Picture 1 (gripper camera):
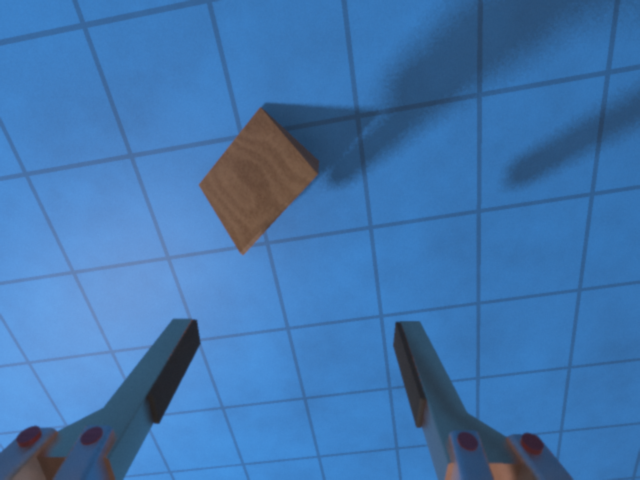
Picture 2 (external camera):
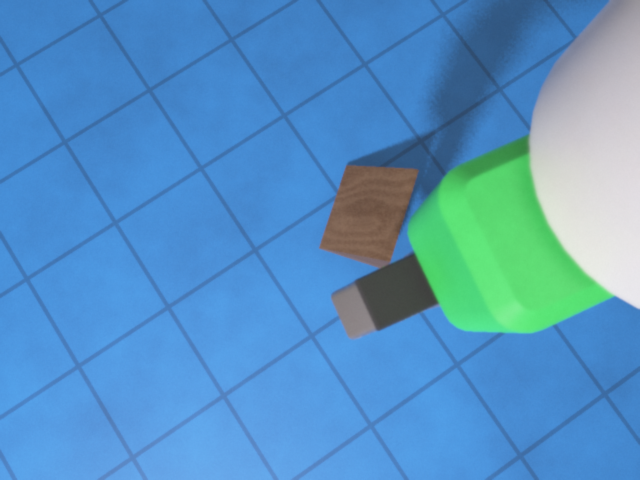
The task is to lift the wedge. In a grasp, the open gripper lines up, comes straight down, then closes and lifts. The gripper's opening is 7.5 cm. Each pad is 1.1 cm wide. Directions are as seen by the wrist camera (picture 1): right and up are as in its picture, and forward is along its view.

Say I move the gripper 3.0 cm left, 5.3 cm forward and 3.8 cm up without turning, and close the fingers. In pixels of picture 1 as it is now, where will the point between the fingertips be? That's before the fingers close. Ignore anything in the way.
[248, 235]

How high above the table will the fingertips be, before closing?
1.0 cm

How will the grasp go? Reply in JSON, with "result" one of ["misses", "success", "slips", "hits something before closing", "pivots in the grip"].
{"result": "slips"}

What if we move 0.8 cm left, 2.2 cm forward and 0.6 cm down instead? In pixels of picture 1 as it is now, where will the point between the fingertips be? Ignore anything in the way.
[282, 333]

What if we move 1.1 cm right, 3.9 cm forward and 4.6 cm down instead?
[324, 404]

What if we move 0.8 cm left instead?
[274, 332]

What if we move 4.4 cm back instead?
[284, 378]

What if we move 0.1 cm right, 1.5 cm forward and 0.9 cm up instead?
[301, 302]

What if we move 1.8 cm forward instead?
[299, 321]

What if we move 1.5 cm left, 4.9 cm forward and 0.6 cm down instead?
[274, 318]
